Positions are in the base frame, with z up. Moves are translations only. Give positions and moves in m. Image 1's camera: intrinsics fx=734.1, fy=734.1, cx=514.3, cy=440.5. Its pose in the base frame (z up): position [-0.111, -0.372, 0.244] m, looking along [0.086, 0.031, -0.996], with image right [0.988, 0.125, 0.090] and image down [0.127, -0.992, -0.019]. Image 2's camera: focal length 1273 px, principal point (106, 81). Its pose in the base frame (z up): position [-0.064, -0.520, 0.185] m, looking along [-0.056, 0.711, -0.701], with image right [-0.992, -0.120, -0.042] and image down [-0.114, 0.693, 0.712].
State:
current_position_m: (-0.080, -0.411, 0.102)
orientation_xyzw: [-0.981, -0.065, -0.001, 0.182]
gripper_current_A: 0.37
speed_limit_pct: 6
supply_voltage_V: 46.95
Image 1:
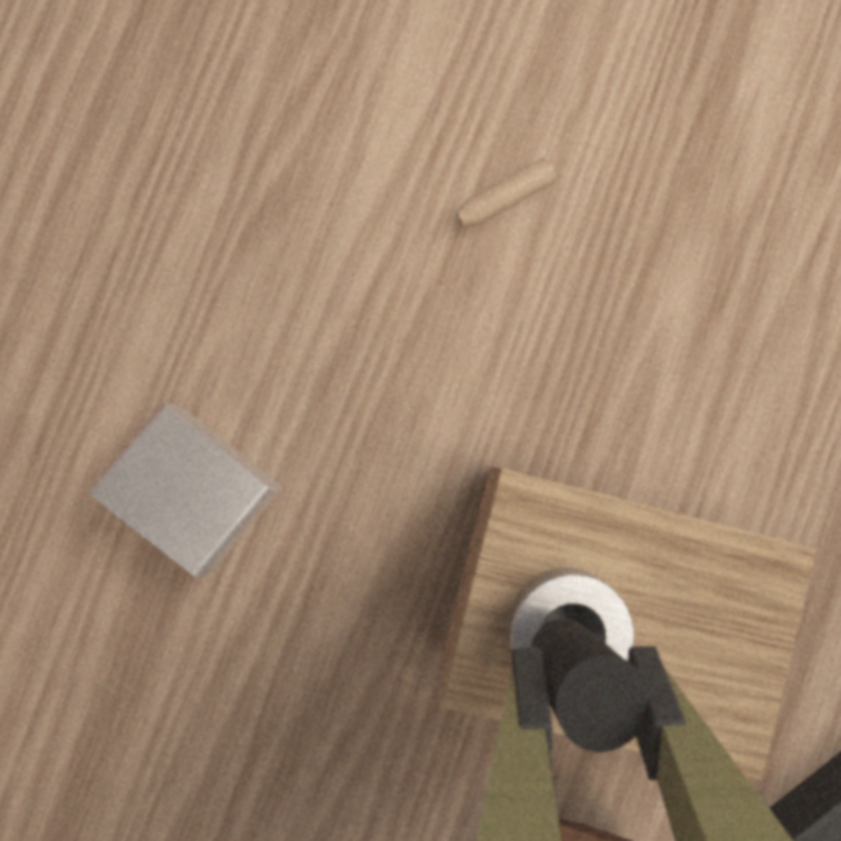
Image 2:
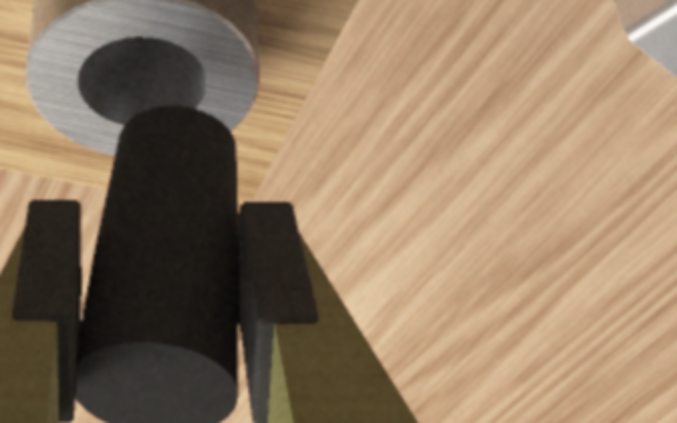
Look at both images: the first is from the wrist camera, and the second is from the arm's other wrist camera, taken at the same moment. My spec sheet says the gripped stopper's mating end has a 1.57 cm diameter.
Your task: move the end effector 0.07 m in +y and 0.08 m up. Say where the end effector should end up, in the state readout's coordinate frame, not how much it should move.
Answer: (-0.080, -0.341, 0.182)

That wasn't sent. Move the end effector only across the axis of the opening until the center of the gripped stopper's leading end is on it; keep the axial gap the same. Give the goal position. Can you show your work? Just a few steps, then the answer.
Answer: Now at (-0.080, -0.411, 0.102)
Move by (0.004, 0.001, 0.000)
x: -0.080 + 0.004 = -0.076
y: -0.411 + 0.001 = -0.410
z: 0.102 + 0.000 = 0.102
Answer: (-0.076, -0.410, 0.102)
